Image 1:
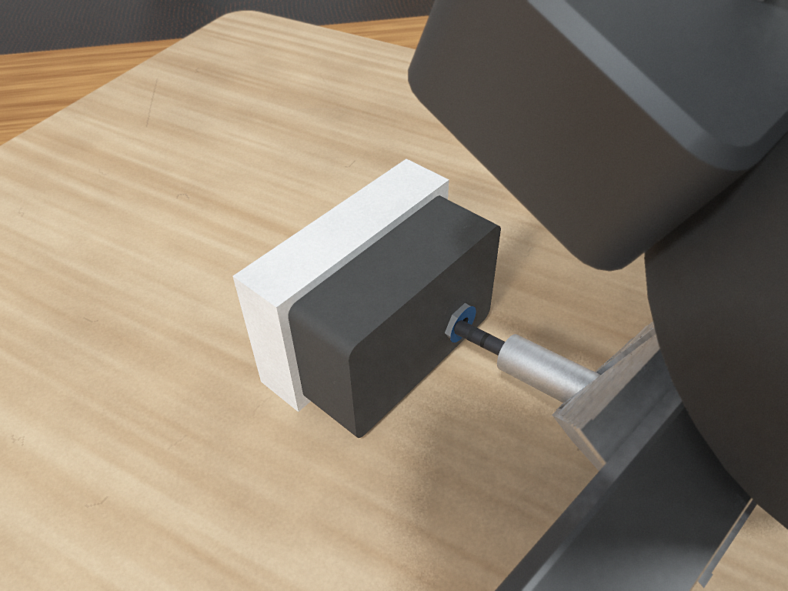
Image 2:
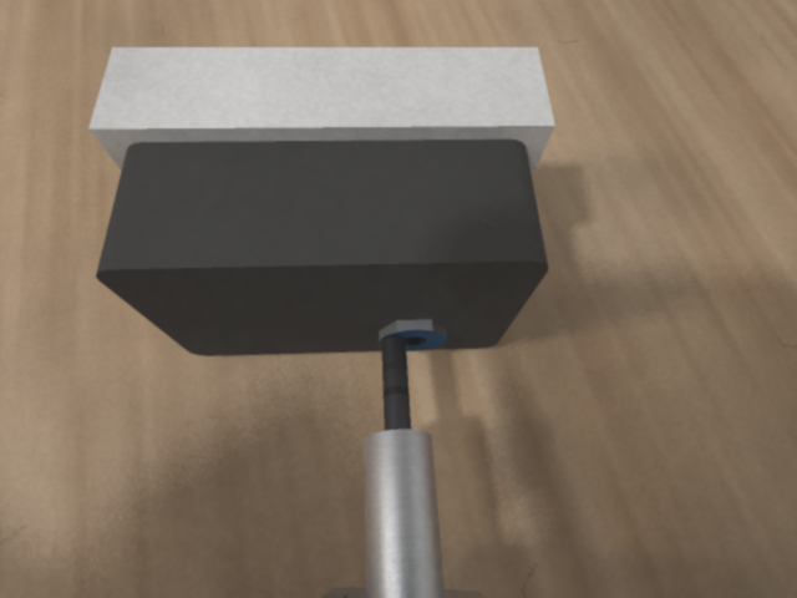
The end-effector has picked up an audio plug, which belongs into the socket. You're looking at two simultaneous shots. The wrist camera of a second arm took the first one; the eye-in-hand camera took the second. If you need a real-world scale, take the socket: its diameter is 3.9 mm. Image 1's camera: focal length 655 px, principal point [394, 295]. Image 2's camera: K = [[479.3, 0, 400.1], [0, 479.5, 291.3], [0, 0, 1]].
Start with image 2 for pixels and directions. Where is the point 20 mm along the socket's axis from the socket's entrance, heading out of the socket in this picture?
[420, 487]

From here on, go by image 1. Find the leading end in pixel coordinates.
[457, 326]

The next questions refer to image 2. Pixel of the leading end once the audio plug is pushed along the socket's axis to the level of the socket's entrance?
[393, 336]

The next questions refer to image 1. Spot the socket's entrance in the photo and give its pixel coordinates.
[463, 324]

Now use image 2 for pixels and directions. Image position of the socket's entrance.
[413, 341]

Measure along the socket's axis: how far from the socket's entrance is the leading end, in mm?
0.3 mm

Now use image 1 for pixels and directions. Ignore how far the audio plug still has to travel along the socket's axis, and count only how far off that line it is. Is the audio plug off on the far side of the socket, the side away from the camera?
No

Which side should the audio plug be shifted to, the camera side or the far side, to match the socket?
The far side, 3.5 mm.

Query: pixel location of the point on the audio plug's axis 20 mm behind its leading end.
[531, 363]

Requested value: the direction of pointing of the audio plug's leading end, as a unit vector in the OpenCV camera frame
[-0.75, -0.38, 0.55]

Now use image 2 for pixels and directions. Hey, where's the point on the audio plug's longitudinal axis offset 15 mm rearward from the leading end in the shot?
[398, 446]

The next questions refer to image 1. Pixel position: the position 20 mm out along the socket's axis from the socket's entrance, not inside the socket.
[535, 368]

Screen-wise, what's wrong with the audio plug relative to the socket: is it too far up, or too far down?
It's too far down on the screen.

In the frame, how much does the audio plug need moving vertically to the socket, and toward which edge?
1.1 mm, toward the top edge

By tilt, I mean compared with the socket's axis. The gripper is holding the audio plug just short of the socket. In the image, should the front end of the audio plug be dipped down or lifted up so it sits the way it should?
up

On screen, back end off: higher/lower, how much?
Higher, 4°

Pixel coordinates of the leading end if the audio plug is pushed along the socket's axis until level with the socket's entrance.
[456, 325]

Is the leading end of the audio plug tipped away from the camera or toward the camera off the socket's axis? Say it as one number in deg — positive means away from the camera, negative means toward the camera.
+5

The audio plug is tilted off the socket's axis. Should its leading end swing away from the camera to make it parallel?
no

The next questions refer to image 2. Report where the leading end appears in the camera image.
[393, 338]

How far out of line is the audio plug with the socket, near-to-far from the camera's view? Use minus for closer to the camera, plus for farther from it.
-2.3 mm

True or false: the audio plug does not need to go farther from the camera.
False
